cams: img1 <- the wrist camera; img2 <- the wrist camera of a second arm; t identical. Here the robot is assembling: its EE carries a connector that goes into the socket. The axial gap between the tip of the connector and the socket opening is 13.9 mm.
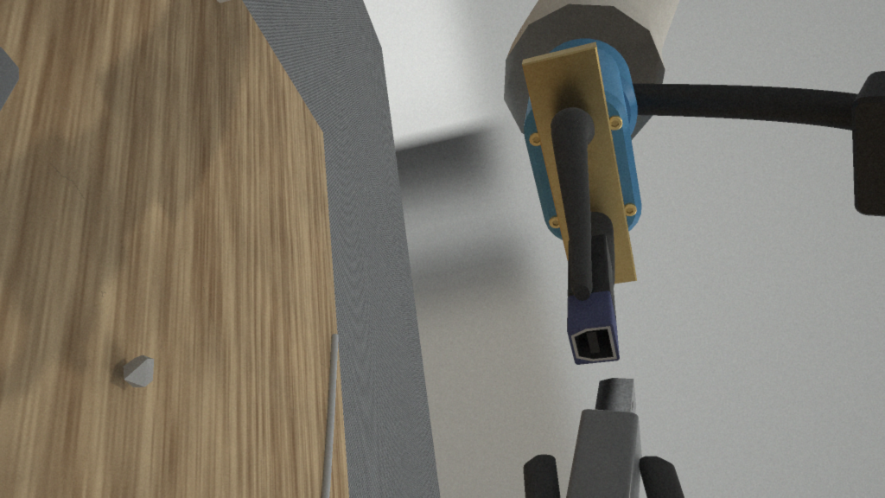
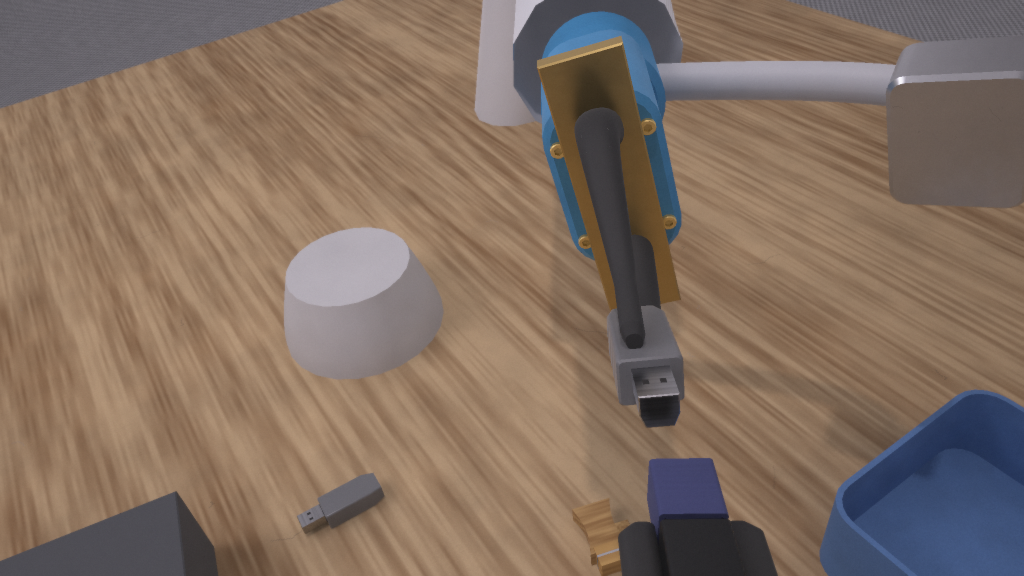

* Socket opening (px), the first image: (593, 344)
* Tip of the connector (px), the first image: (617, 390)
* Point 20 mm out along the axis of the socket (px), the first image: (595, 406)
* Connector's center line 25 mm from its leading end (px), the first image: (605, 486)
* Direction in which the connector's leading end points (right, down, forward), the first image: [0.30, -0.55, 0.78]
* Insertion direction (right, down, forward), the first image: [0.17, -0.53, 0.83]
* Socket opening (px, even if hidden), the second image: (679, 480)
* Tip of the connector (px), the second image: (659, 411)
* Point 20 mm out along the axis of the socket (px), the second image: (663, 410)
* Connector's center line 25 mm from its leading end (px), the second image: (642, 353)
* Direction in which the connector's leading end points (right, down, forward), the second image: [-0.03, 0.37, -0.93]
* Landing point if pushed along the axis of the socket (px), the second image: (670, 461)
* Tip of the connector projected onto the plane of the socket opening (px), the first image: (614, 348)

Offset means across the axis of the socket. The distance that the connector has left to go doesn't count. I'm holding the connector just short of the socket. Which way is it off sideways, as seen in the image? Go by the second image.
Left.

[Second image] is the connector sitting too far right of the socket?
no

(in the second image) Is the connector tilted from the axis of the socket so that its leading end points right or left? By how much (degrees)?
Right, 2°

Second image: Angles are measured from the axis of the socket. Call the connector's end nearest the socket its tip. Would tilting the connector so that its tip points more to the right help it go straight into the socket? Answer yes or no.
no

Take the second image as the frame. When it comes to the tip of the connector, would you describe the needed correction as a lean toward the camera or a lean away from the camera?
Away

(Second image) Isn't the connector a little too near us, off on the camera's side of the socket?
Yes

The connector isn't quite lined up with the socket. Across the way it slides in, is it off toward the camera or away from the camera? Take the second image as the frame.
toward

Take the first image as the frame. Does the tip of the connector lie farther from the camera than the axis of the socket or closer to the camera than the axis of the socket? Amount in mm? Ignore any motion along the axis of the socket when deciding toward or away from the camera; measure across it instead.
Farther, 1.3 mm
